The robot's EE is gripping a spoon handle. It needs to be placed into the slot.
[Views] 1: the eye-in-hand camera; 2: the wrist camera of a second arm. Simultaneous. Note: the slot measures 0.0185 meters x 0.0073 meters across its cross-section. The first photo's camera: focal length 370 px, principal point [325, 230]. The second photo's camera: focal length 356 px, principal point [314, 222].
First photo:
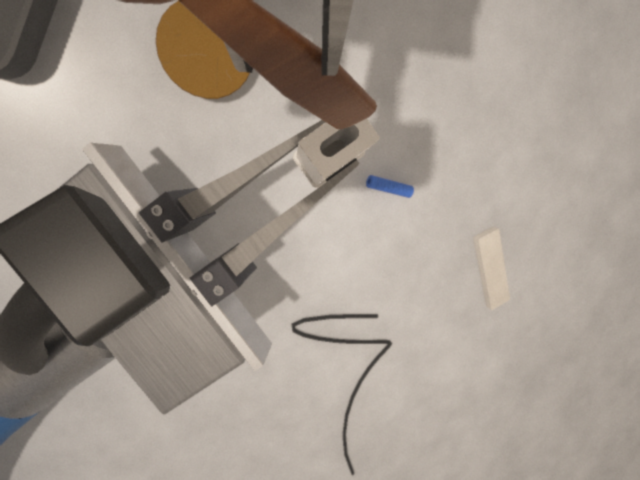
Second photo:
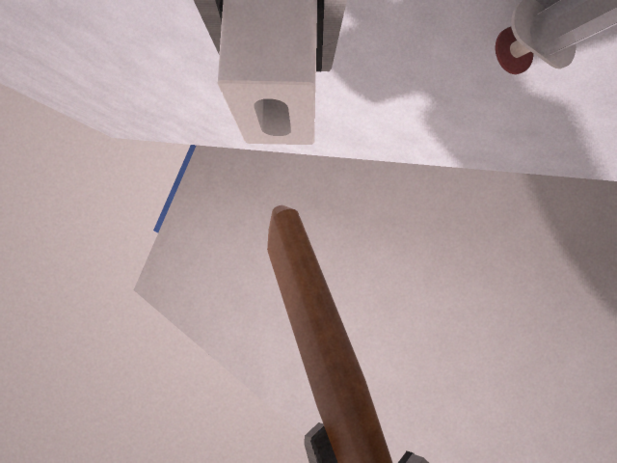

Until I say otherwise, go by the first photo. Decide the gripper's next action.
Swing the spoon handle's tail end 32 degrees right and 3 degrees down in the image, pivoting on its leading end. Turn it 17 degrees counterclockwise, as seen from its tail end. Move the spoon handle 3.5 mm left and 3.9 mm down in the image. Then guide it straight in.

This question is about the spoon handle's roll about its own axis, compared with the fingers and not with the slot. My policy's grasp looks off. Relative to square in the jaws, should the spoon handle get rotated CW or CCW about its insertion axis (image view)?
CW

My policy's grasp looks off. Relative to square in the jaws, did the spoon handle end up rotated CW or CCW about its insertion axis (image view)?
CCW

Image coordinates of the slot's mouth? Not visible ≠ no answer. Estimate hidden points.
[339, 140]

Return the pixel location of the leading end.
[358, 117]

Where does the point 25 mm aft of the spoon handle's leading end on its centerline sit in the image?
[328, 94]

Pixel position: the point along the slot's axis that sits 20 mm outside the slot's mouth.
[347, 129]

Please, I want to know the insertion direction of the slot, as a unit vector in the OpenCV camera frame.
[-0.11, -0.05, 0.99]

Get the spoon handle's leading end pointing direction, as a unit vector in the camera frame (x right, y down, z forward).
[0.43, 0.00, 0.90]

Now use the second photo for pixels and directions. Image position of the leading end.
[277, 219]

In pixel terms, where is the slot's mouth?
[273, 119]

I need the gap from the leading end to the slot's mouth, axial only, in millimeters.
22.2

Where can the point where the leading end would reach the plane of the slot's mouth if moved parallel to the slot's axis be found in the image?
[280, 129]

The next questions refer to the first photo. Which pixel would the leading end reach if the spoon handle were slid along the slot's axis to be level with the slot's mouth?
[347, 131]

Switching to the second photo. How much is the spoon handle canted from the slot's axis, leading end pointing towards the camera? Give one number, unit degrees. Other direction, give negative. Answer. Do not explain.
-27

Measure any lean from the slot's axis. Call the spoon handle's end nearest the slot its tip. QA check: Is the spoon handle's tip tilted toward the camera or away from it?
The tip is tilted 27° away from the camera.
